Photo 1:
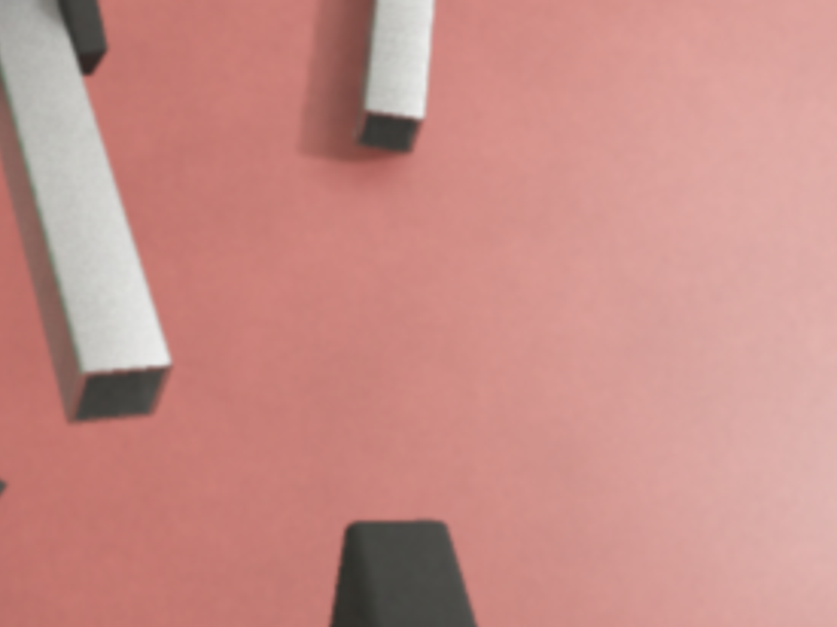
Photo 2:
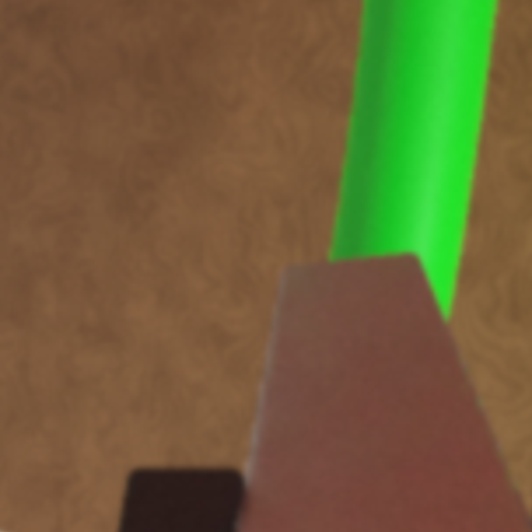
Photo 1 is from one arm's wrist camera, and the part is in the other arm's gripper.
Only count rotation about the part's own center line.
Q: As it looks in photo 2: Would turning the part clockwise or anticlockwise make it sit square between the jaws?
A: Clockwise

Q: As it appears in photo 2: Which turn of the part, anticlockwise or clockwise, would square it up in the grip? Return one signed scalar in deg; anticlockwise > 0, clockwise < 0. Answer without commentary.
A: -6

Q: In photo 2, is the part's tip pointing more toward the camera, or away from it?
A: Away

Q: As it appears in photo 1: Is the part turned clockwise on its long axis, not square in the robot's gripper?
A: Yes
